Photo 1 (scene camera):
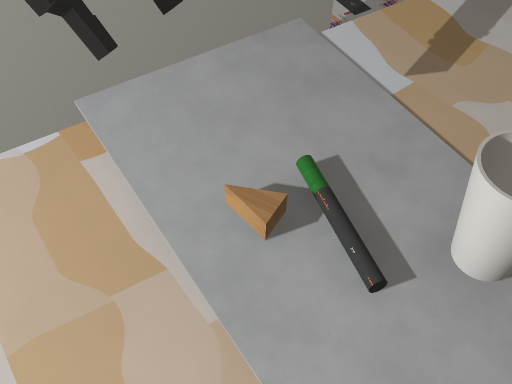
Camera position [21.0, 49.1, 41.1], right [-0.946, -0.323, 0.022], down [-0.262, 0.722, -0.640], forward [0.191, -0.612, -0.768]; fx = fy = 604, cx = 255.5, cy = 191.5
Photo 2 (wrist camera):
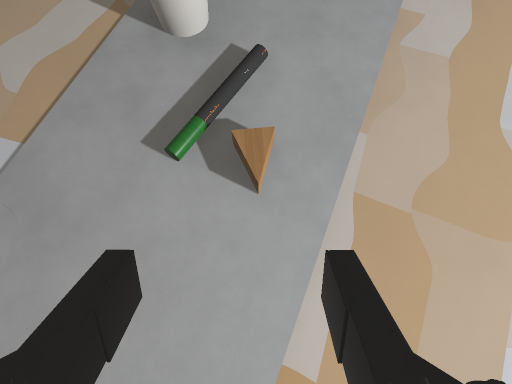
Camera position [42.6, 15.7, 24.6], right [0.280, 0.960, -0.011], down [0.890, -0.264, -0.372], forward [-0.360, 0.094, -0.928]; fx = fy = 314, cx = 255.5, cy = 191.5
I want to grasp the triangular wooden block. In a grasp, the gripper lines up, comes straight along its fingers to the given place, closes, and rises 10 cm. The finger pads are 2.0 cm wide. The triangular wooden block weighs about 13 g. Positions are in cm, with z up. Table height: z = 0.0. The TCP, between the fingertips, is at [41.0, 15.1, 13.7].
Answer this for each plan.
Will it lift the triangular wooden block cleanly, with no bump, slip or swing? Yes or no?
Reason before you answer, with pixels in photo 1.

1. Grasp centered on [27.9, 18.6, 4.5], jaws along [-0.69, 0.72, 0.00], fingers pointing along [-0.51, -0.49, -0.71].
Open fingertips: [270, 159] and [305, 215]
Their height above the table: 4.5 cm
Way in: clear.
Between the pads: nothing. They close 2.2 cm to the side of it.
Answer: No
